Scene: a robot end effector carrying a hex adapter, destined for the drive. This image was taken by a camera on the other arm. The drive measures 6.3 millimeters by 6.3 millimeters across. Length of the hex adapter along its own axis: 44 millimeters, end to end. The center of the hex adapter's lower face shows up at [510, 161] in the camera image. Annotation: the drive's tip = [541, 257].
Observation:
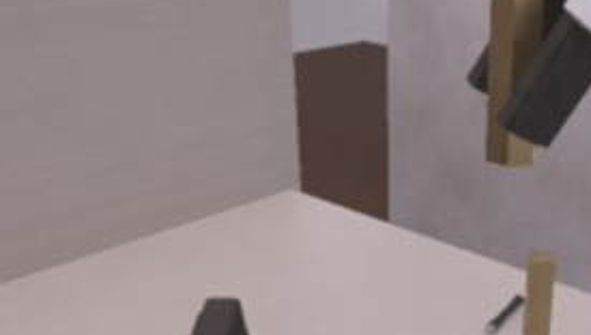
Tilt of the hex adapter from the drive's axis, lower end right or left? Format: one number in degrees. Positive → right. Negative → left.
+0.8
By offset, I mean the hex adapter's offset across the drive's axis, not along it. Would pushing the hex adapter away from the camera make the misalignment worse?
Yes
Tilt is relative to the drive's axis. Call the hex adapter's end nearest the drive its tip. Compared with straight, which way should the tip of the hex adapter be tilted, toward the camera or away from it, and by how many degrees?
Away from the camera, 3.4°
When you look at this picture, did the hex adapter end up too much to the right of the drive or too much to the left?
left
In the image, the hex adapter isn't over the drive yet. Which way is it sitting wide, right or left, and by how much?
Left, 10 mm
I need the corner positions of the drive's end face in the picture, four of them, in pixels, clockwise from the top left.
[527, 252], [550, 251], [556, 261], [533, 262]
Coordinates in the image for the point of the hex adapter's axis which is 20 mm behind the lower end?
[513, 84]
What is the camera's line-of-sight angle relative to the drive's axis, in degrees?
65.6
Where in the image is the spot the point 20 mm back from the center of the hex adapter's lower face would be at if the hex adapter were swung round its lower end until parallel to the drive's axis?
[514, 85]
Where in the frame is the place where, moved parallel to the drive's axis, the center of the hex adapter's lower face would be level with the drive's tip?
[505, 247]
